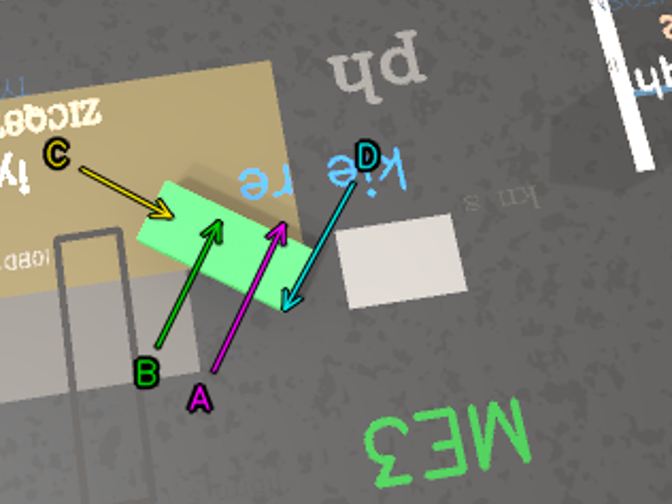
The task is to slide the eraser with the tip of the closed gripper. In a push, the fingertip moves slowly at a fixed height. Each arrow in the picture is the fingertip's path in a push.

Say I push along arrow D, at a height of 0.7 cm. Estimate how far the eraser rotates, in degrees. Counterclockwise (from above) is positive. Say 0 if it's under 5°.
-49
